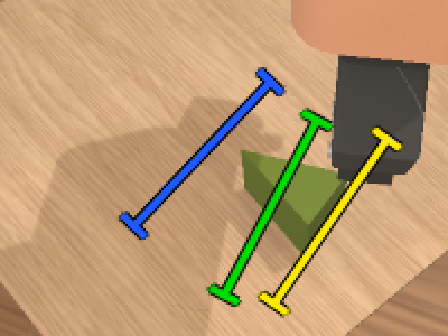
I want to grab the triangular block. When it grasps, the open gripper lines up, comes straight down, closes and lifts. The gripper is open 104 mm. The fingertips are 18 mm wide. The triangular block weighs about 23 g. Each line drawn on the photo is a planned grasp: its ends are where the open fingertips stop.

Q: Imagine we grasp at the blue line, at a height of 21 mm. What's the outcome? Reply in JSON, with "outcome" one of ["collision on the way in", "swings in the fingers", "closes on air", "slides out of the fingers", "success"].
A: {"outcome": "closes on air"}
